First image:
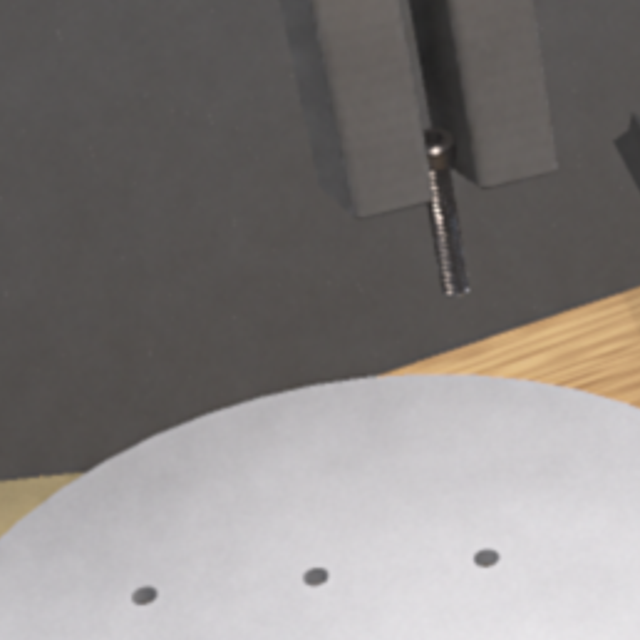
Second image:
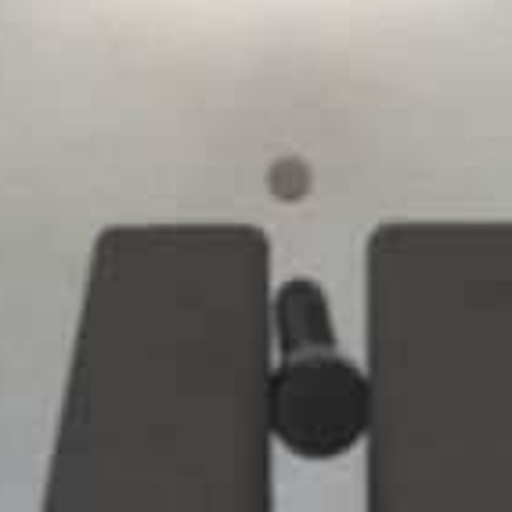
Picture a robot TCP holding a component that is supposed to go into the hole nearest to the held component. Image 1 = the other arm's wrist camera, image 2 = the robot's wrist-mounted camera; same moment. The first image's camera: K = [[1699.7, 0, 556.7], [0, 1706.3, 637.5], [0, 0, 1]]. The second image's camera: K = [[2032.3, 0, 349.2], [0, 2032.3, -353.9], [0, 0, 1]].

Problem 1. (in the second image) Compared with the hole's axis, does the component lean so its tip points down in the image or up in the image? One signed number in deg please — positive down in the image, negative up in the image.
0
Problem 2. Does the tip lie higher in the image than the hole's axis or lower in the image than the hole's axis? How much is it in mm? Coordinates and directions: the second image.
2.0 mm higher
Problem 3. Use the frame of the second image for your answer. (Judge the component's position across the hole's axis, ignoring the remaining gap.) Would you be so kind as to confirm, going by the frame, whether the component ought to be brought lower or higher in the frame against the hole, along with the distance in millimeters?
Lower, 2.0 mm
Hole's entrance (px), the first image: (486, 558)
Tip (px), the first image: (455, 289)
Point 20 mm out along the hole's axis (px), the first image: (474, 464)
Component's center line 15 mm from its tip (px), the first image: (440, 195)
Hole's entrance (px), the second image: (289, 178)
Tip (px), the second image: (299, 304)
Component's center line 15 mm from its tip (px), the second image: (311, 367)
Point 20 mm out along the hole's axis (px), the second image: (291, 225)
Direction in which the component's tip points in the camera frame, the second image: [-0.08, 0.05, 1.00]
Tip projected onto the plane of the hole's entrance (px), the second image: (290, 157)
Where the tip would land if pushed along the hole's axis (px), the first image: (489, 566)
